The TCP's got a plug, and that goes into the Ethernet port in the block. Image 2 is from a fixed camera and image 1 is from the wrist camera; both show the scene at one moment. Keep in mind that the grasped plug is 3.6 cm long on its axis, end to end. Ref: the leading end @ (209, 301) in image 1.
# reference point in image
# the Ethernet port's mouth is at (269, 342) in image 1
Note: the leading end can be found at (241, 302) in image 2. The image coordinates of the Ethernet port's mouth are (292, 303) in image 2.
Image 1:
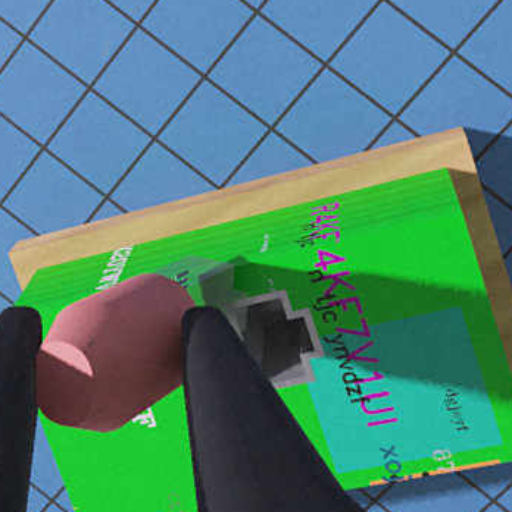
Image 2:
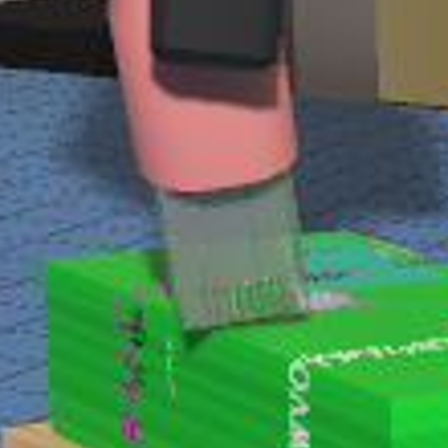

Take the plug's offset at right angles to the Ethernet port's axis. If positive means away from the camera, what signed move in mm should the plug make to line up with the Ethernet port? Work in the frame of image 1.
+5 mm
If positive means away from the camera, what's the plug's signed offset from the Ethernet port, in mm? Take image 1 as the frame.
-5 mm
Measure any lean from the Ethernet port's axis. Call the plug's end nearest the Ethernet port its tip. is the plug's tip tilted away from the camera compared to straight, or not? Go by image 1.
yes
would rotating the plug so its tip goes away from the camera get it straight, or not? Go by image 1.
no
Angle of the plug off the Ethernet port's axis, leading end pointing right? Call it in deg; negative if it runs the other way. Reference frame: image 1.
20
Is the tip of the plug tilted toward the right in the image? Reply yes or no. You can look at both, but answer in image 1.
yes
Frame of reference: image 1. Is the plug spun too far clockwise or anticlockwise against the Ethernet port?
clockwise
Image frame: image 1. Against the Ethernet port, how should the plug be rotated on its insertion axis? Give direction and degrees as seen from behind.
Anticlockwise 20°
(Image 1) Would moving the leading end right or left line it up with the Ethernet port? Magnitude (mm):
9 mm right
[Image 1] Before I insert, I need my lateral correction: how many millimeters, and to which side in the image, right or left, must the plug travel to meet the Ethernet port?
9 mm, right
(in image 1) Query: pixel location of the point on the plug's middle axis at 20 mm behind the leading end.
(138, 341)
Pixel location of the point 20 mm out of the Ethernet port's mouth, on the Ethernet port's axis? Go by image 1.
(259, 424)
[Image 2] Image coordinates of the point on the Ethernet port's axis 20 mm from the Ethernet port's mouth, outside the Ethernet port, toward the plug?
(286, 93)
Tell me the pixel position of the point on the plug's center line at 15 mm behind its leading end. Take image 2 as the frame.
(218, 160)
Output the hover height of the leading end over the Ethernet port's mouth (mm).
2
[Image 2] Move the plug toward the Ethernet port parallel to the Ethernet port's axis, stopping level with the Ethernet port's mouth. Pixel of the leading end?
(242, 323)
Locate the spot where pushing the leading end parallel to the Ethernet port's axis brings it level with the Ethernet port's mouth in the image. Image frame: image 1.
(211, 294)
